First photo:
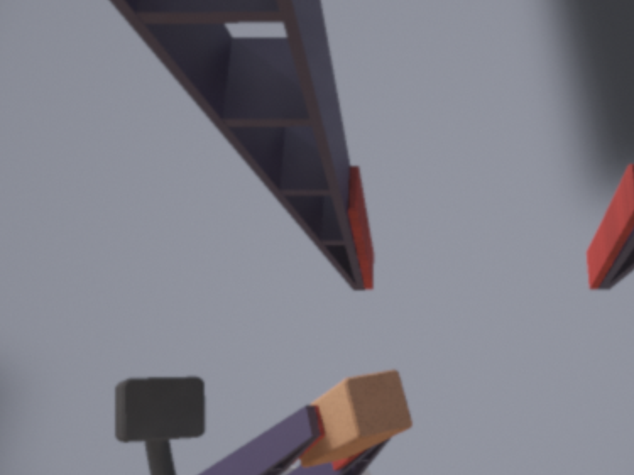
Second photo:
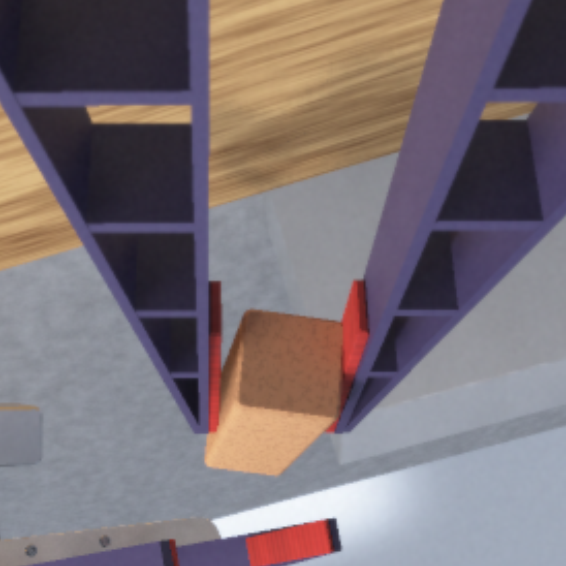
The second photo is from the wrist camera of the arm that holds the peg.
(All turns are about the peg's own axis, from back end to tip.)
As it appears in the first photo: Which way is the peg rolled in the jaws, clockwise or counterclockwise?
Counterclockwise
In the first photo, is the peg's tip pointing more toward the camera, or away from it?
Toward
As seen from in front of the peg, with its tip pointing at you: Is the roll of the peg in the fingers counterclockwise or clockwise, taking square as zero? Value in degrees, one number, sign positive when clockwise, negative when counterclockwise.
-6
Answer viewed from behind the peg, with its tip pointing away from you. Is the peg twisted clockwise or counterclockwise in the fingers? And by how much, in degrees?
Clockwise, 6 deg
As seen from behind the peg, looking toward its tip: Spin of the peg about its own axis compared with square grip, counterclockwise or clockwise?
Clockwise
